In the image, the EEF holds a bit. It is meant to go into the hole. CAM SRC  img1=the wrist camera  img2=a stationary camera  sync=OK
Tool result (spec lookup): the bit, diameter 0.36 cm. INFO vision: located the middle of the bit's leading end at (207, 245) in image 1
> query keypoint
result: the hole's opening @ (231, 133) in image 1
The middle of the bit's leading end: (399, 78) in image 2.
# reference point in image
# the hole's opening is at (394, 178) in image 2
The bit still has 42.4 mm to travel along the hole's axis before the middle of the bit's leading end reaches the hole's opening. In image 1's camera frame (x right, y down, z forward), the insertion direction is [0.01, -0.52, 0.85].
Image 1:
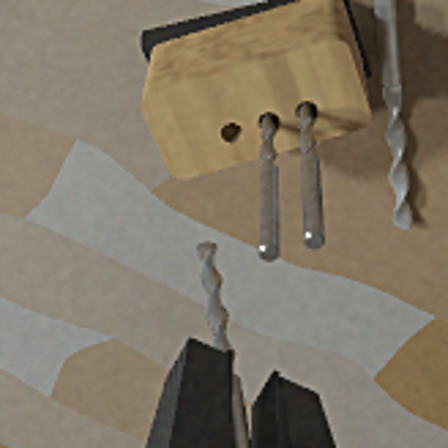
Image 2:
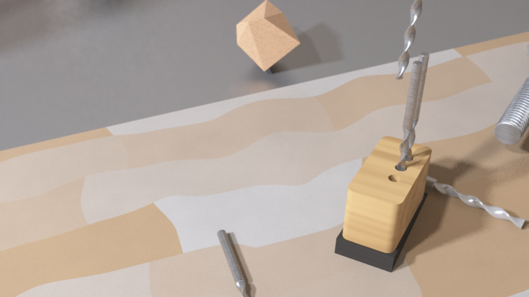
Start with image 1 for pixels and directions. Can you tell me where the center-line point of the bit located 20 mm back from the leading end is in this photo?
(219, 322)

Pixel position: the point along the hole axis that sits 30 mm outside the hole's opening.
(227, 216)

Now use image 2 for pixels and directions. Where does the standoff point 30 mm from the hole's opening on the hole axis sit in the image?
(405, 109)

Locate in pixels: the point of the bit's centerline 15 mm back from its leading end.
(409, 36)

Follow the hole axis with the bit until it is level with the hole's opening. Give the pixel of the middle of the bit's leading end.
(384, 178)

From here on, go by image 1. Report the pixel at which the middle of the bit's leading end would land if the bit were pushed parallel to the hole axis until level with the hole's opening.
(217, 122)

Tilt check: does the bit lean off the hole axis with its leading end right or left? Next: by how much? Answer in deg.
8° left

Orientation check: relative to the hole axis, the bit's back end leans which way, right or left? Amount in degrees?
8° right

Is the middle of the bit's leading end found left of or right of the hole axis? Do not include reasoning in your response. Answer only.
Left

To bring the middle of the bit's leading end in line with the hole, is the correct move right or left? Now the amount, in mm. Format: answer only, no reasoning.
3.1 mm right

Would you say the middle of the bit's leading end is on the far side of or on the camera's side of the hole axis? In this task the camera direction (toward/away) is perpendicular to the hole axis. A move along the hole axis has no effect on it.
Camera's side

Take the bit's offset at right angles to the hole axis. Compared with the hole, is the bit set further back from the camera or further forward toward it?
Further forward

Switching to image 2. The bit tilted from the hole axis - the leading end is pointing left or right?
Left

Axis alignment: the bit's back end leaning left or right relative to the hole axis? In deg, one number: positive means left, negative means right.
-5
